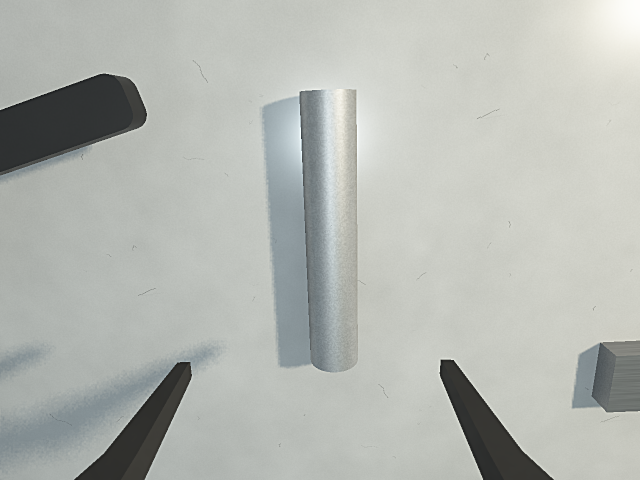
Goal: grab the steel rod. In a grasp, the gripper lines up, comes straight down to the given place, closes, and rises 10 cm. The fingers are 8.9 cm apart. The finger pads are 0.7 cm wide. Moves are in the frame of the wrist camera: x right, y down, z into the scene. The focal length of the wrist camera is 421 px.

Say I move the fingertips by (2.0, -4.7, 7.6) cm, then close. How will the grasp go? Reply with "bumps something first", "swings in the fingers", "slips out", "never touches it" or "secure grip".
secure grip

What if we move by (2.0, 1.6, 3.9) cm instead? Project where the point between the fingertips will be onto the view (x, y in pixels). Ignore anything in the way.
(359, 376)

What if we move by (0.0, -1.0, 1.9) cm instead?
(315, 329)
